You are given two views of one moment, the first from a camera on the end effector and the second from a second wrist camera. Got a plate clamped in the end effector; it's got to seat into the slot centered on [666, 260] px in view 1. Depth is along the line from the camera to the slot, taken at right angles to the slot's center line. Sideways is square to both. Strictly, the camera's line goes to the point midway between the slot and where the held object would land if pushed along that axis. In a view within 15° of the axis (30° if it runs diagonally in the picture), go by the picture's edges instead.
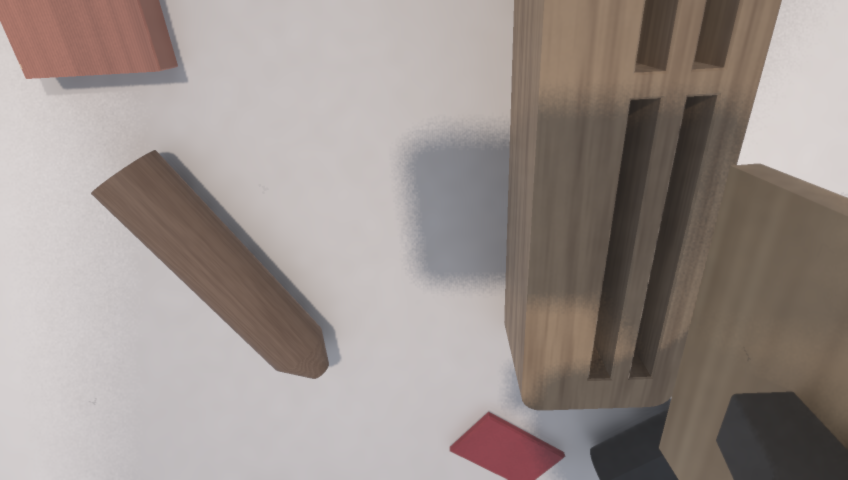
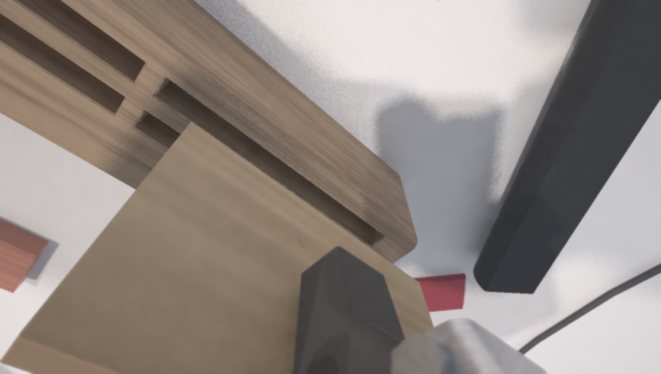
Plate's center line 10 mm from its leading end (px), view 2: (316, 251)
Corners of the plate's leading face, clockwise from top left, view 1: (729, 165), (759, 162), (679, 445), (658, 447)
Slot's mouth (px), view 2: (285, 176)
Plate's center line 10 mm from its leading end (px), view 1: (736, 364)
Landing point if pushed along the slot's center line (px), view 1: (670, 293)
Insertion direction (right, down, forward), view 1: [0.01, -0.47, 0.88]
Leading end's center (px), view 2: (316, 221)
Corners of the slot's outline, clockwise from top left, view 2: (165, 77), (384, 236), (371, 246), (154, 96)
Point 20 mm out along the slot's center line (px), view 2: (274, 233)
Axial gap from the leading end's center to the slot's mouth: 1.2 cm

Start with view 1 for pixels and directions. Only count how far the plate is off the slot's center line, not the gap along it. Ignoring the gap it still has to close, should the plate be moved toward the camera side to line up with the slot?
Yes

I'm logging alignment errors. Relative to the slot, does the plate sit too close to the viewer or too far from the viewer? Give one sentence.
It sits too far from the viewer.
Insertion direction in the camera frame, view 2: [0.00, -0.59, 0.80]
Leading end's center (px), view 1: (700, 328)
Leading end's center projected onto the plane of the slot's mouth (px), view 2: (318, 189)
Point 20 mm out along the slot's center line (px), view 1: (722, 320)

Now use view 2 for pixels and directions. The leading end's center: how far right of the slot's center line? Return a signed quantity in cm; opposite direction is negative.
0.8

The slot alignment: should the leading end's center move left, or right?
Left
